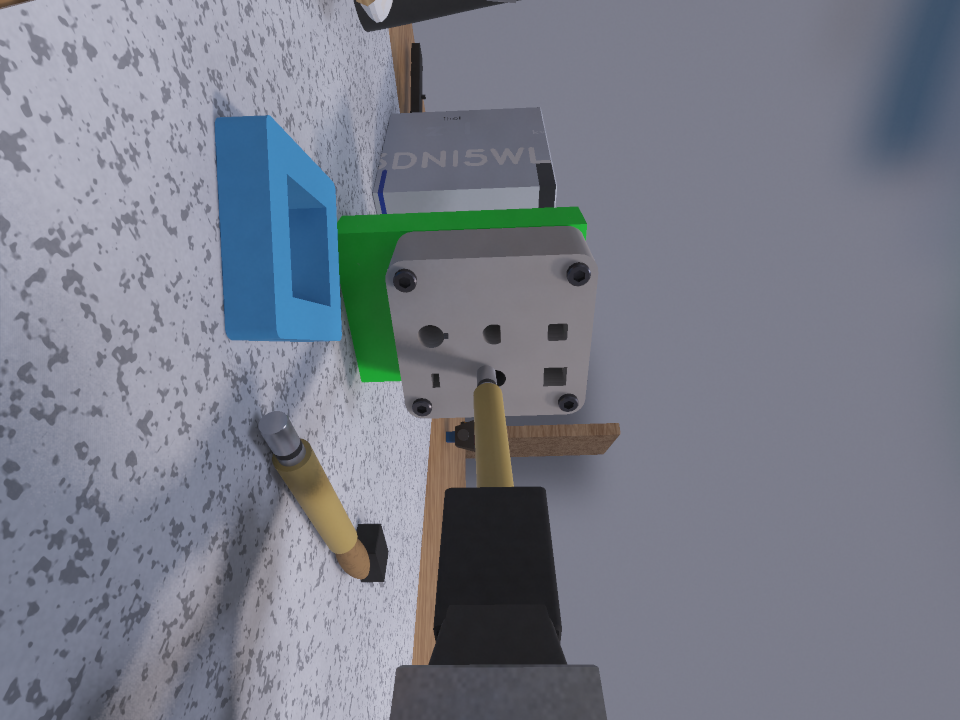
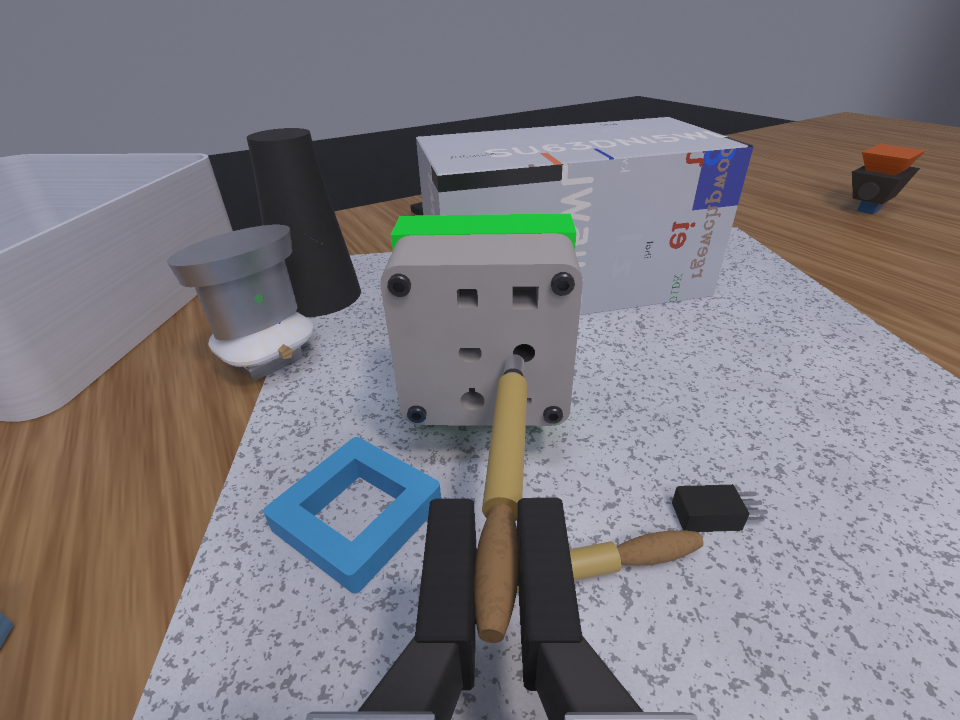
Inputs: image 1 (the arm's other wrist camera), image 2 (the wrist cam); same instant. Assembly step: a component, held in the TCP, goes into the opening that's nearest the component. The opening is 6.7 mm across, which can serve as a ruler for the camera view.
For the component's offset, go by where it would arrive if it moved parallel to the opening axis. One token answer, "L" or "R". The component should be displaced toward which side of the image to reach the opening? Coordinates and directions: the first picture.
R
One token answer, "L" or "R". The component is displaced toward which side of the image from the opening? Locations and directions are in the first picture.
L
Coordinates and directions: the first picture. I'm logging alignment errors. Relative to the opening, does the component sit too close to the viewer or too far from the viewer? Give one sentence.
It sits too close to the viewer.
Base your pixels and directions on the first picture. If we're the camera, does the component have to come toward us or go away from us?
away from us
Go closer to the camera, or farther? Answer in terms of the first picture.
Farther.
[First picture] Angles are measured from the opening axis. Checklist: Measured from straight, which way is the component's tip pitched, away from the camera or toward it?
The tip is pitched 4° away from the camera.
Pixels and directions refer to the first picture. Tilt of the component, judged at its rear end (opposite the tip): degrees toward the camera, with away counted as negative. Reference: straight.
4°
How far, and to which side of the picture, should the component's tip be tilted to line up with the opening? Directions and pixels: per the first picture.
2° to the right
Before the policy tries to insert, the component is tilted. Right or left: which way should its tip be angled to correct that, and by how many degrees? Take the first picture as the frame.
Right, 2 degrees
